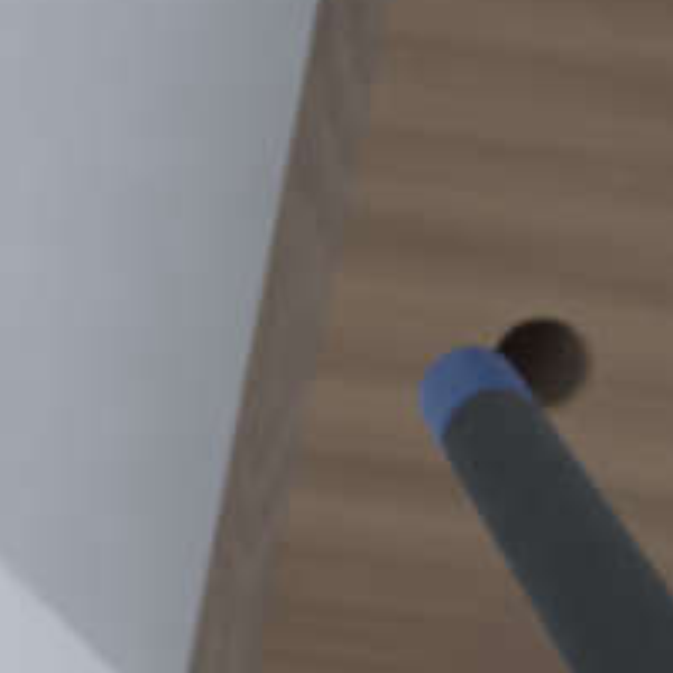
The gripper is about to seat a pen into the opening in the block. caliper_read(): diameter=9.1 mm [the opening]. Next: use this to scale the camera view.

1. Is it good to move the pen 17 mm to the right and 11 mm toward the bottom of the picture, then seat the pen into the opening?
Yes. It's already straight, so go ahead.
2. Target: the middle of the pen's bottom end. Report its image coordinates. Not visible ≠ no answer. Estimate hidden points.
(466, 390)
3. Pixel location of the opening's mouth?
(540, 365)
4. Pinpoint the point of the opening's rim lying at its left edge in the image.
(492, 365)
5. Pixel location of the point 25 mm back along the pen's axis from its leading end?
(539, 504)
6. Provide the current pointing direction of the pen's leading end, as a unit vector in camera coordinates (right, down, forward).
[0.00, -0.32, 0.95]
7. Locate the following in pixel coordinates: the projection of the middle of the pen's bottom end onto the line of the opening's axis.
(668, 527)
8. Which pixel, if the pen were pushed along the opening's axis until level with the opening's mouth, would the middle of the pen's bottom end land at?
(369, 248)
